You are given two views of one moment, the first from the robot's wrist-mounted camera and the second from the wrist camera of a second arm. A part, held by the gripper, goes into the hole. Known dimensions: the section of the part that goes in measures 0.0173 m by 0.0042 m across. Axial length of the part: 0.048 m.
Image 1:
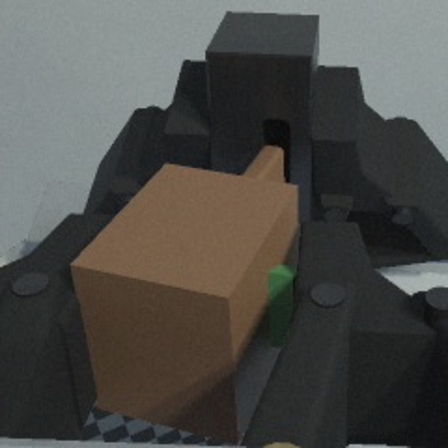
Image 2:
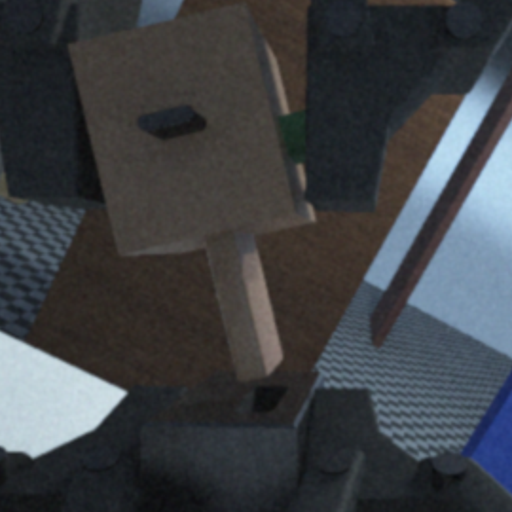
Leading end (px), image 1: x=274, y=182
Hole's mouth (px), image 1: x=275, y=159
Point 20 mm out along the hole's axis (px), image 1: x=263, y=217
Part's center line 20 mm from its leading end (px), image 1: x=235, y=241
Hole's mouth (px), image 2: x=263, y=397
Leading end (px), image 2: x=262, y=369
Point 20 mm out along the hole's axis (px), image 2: x=263, y=267
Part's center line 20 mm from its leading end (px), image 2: x=230, y=238
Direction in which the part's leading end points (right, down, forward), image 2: [0.23, 0.97, 0.05]
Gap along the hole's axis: 0.0048 m
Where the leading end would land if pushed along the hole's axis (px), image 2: x=262, y=401
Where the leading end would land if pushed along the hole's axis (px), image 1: x=277, y=169
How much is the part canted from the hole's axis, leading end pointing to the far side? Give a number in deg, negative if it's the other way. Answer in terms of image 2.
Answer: -2
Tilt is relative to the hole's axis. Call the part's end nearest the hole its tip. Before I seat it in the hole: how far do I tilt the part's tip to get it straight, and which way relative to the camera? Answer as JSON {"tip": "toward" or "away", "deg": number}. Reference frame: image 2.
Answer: {"tip": "away", "deg": 2}
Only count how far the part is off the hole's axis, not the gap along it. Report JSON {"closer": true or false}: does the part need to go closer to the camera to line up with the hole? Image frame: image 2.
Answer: {"closer": false}
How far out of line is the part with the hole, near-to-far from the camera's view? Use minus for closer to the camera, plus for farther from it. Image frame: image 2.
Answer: -2.4 mm
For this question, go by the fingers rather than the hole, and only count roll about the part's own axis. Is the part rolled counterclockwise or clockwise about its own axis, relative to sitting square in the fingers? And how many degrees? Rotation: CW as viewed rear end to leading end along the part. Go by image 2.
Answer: 0°
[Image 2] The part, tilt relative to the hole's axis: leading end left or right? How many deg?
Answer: 13° right
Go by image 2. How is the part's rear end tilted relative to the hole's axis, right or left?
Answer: Left
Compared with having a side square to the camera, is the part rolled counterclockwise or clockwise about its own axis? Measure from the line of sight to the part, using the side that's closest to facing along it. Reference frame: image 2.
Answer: Clockwise
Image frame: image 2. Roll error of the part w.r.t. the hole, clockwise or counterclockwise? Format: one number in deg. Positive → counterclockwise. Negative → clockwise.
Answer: 1
